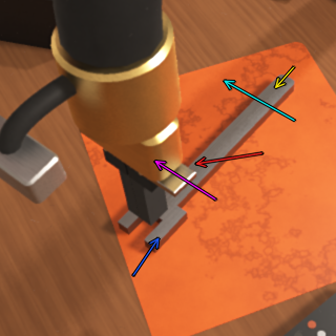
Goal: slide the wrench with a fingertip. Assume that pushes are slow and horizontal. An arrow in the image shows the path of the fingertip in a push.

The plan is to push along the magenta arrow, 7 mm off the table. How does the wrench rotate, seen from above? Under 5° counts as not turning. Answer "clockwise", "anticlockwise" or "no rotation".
clockwise
